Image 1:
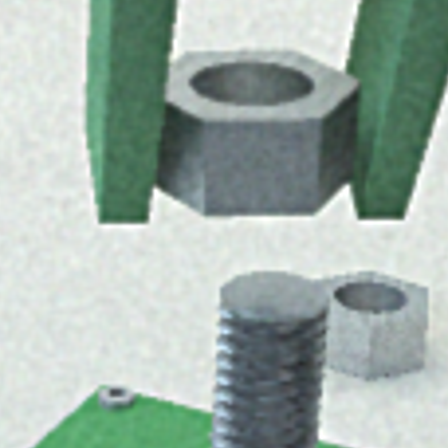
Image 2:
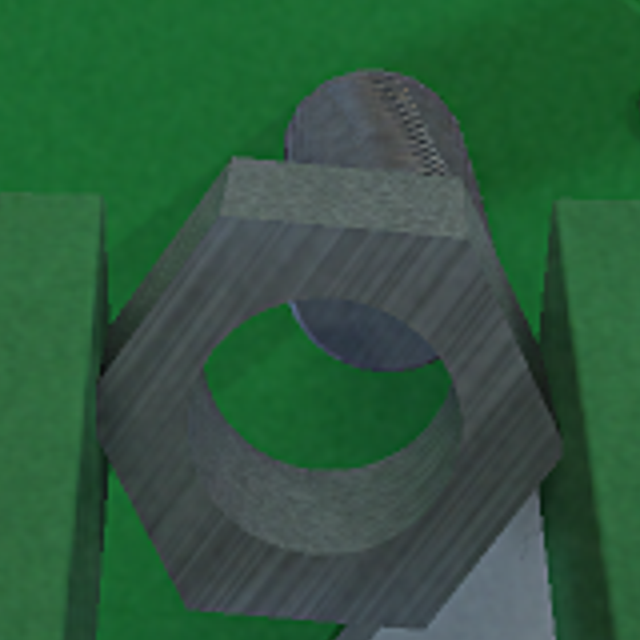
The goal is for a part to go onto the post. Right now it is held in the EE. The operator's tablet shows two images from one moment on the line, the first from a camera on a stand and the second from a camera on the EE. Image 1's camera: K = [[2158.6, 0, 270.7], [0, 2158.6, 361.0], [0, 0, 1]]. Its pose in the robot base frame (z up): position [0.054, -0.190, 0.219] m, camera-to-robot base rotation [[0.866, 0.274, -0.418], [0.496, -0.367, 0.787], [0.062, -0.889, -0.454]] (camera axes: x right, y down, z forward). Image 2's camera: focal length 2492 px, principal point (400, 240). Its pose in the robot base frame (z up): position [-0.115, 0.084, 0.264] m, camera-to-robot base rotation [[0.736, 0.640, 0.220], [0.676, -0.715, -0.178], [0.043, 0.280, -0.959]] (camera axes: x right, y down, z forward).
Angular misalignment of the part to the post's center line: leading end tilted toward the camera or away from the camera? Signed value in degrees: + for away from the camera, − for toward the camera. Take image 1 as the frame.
1
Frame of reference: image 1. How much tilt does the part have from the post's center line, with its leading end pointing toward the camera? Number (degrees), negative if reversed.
-1
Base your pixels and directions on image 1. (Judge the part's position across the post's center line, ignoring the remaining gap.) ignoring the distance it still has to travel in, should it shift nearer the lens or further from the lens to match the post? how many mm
further from the lens, 1.2 mm
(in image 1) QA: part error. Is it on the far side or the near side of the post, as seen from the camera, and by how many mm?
Near side, 1.2 mm
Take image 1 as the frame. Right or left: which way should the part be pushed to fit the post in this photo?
It should be pushed to the right.
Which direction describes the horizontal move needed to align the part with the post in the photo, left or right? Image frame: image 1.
Right
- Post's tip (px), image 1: (274, 292)
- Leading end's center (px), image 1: (249, 178)
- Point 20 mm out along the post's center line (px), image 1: (283, 158)
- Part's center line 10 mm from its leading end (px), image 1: (250, 108)
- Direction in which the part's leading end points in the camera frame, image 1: [-0.03, 0.88, 0.47]
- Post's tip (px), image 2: (389, 274)
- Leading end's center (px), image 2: (329, 353)
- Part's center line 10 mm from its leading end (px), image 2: (325, 407)
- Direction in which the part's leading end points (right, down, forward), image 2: [-0.01, -0.29, 0.96]
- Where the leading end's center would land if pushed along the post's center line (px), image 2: (325, 276)
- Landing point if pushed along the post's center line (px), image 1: (242, 294)
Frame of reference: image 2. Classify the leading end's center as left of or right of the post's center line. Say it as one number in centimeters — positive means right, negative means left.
-0.47
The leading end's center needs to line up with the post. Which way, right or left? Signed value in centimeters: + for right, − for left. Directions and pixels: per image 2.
0.47
